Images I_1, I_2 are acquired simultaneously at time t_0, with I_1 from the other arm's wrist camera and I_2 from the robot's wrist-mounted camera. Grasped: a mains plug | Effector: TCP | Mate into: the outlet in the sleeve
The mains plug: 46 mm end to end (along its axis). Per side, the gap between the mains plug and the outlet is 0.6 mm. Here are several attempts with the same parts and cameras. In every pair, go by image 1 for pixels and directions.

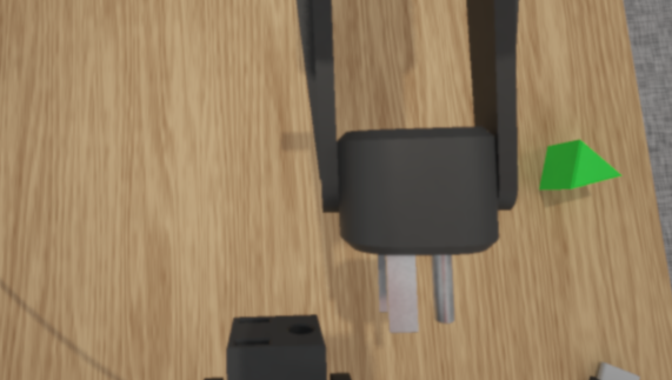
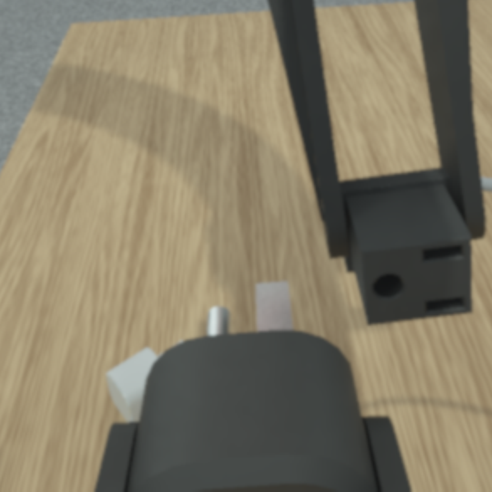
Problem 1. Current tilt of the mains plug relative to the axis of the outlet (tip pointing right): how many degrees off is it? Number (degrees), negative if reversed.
0.0
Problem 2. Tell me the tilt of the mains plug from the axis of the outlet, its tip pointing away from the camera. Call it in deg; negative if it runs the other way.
0.0
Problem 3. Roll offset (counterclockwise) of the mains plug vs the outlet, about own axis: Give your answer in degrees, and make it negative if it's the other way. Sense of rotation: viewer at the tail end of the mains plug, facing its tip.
-3.2
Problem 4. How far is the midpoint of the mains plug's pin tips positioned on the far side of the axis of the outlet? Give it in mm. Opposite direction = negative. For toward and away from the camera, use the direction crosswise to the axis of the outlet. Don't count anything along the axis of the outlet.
6.7
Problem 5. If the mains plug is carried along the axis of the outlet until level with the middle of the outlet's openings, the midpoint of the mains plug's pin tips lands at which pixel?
(419, 322)

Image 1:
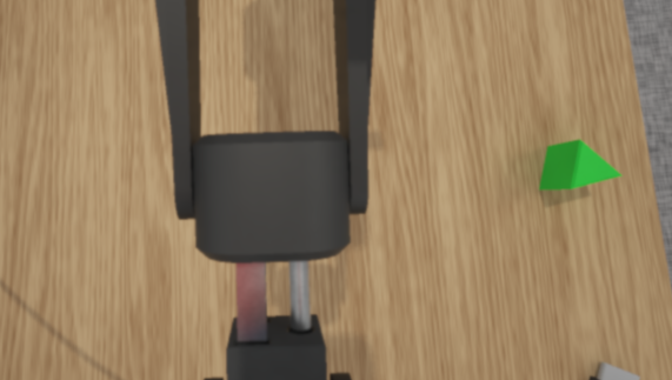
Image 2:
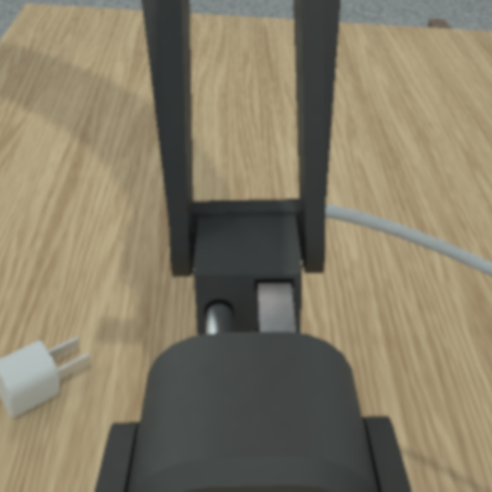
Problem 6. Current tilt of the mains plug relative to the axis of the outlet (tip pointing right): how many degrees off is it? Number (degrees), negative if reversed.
0.0
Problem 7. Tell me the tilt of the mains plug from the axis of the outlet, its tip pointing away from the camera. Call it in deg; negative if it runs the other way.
0.0
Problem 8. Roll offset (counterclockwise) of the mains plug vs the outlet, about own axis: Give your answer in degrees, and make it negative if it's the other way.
0.0
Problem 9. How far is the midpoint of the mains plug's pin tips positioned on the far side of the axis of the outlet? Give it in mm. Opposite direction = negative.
0.0
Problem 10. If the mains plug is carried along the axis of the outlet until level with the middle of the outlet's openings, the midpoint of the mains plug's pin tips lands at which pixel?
(275, 329)

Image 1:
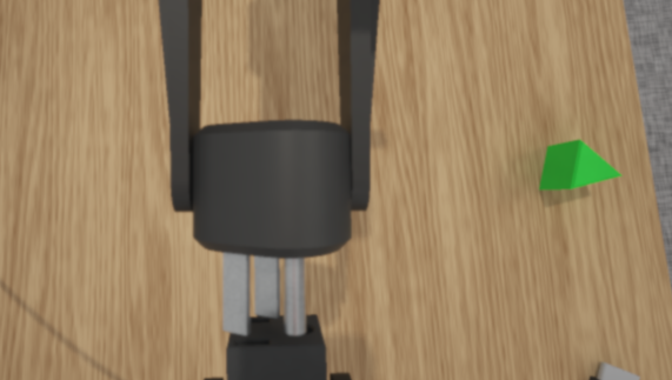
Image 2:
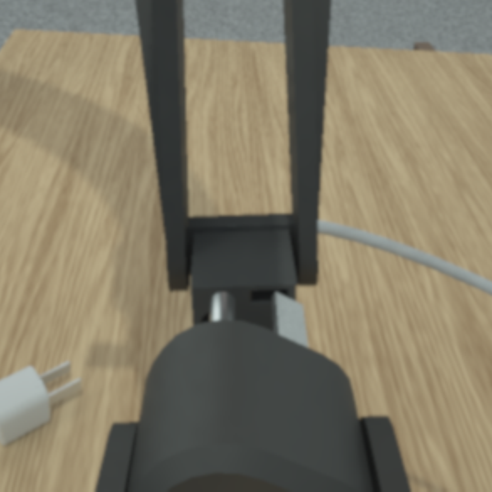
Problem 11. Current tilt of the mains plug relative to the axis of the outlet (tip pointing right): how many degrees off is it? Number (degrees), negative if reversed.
-1.3
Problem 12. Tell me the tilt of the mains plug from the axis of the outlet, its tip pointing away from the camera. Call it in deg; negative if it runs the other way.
-2.1
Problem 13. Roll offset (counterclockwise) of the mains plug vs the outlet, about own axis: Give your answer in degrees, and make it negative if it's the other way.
-31.3
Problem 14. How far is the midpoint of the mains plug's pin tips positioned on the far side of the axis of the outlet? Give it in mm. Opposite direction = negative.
-4.4
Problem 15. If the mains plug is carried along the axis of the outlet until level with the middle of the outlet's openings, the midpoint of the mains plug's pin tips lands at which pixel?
(272, 337)

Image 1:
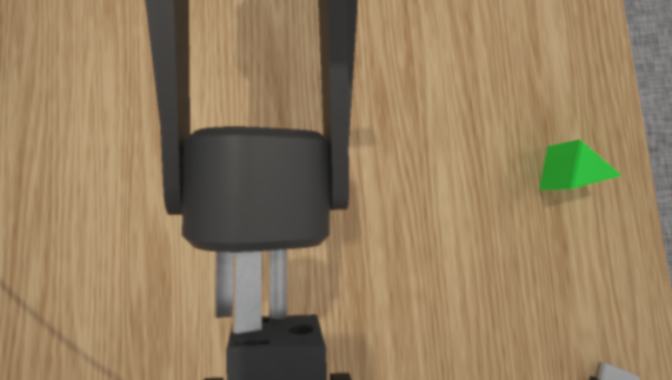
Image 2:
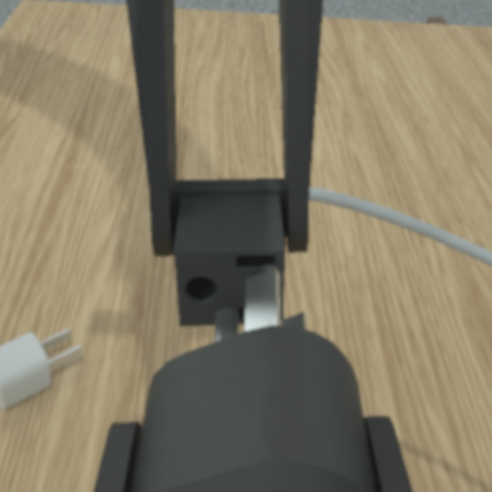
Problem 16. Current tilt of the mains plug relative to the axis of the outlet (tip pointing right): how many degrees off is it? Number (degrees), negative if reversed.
-1.9
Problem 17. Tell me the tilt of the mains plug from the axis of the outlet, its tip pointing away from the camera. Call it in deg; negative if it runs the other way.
-4.1
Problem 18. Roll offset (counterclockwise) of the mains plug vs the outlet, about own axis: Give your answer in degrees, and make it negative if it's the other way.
26.0
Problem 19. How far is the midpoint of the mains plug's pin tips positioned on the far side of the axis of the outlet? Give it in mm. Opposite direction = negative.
3.5
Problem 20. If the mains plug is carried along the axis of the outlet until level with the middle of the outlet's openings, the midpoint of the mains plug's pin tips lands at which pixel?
(256, 324)

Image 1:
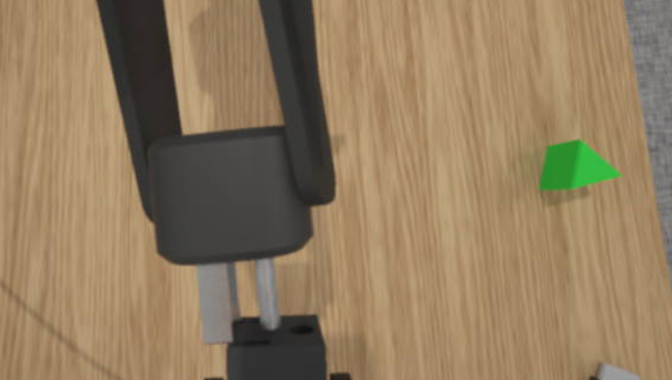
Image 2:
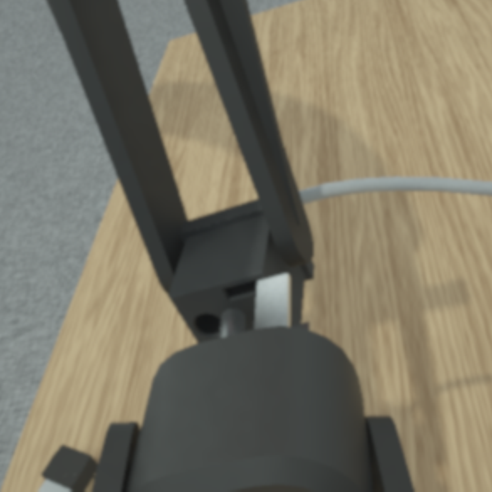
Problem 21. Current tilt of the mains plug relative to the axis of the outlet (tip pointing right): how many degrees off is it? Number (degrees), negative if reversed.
4.2
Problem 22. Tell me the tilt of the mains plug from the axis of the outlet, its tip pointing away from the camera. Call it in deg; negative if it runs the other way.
-0.4
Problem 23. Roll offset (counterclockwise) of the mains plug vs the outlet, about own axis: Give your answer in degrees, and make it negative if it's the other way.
-3.7
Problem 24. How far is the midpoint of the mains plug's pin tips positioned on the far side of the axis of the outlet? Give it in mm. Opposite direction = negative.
-1.1
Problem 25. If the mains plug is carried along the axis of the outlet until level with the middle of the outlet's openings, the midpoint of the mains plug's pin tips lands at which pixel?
(245, 333)
